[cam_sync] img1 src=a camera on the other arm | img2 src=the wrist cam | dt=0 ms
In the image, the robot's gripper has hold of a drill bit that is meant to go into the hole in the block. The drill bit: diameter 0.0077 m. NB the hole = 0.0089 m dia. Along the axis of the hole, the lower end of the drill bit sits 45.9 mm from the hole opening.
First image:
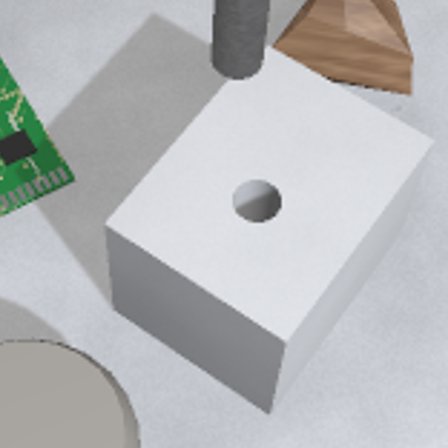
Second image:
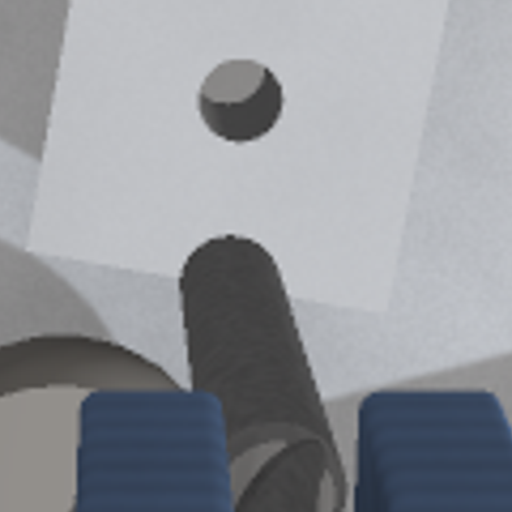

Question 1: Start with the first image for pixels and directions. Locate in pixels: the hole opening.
(257, 200)
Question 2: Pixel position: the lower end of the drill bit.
(237, 61)
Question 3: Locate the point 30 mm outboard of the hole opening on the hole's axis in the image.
(268, 109)
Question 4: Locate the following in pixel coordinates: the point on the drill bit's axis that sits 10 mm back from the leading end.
(240, 19)
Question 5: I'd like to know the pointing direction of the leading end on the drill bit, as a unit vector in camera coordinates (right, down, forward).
[-0.01, 0.48, 0.87]
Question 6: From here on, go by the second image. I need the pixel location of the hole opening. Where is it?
(240, 100)
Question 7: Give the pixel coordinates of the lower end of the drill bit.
(229, 281)
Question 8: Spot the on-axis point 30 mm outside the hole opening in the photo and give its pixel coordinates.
(267, 171)
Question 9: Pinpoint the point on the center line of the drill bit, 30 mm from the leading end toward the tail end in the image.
(267, 451)
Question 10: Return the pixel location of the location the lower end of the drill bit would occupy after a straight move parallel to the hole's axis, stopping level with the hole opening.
(198, 142)
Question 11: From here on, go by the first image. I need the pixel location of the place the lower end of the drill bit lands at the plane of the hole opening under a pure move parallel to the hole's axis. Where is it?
(224, 210)
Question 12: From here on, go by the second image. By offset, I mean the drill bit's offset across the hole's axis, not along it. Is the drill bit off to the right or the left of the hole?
It's off to the left.
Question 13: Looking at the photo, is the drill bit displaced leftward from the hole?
Yes
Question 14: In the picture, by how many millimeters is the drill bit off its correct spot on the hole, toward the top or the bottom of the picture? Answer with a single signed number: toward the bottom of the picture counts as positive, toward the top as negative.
+4.4 mm
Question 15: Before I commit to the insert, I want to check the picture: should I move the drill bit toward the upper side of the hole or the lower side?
Move it toward the upper side in the picture.
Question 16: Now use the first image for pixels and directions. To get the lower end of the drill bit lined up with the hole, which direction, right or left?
right
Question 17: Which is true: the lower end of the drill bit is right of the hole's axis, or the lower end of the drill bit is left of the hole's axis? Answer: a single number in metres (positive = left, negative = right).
0.0056
